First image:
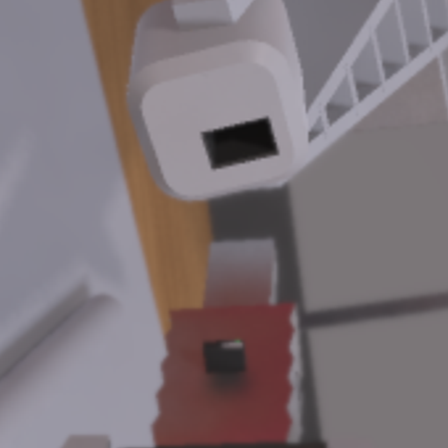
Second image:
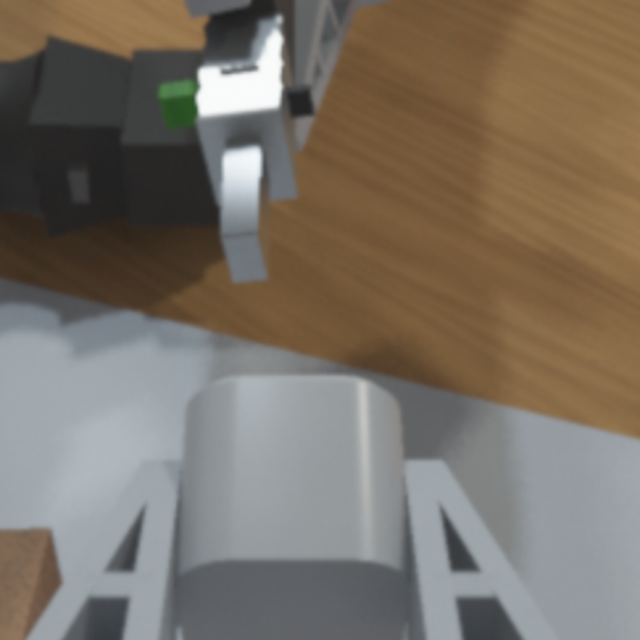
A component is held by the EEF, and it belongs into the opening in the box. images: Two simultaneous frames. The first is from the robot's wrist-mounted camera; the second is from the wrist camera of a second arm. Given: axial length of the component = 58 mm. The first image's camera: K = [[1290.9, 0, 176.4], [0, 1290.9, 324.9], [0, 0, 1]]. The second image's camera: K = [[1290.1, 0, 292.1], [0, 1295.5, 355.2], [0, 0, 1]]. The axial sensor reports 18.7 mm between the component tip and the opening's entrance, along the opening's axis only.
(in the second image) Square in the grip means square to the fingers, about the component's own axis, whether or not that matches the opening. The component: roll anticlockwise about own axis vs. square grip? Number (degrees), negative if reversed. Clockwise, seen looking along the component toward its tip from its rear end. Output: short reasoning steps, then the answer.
Across its tip, its midline runs from (226, 261) to (263, 257)
Square in the fingers, that would run from (227, 262) to (262, 255)
So it's rolled about 7° anticlockwise
So: 7
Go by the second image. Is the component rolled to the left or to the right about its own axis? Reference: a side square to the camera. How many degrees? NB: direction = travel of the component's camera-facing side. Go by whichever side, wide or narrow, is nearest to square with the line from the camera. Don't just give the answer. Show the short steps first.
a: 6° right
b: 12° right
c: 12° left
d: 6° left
Across its tip, its midline runs from (226, 261) to (263, 257)
Square to the camera, that would run from (226, 258) to (263, 259)
So it's rolled about 12° to the left
So: c
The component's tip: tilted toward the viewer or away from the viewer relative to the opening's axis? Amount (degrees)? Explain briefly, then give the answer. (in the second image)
Tip at (245, 259)
30 mm back along its center line: (251, 70)
If it were straight, that would be at (251, 57)
The difference has a component of 12.0 px away from the viewer
At about 7.06 px/mm, that's 12.0 / 7.06 = 1.7 mm
Its rear end leans asin(1.7 / 30) = 3° that way, so its tip points toward the viewer
So: Toward, 3°
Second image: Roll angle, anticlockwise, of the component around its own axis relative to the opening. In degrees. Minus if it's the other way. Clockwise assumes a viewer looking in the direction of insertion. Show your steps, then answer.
Across its tip, its midline runs from (226, 261) to (263, 257)
Matched to the opening, that would run from (226, 259) to (263, 259)
So it's rolled about 9° clockwise
So: -9
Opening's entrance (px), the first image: (240, 143)
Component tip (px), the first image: (243, 254)
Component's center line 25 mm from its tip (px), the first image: (230, 417)
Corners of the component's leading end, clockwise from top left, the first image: (210, 241), (273, 238), (276, 266), (214, 270)
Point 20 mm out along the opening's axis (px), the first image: (241, 241)
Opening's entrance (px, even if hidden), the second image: (268, 414)
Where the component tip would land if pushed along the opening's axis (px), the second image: (240, 417)
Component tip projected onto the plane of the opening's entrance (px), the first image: (242, 162)
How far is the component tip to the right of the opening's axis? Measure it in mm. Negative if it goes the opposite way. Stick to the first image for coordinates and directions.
0.3
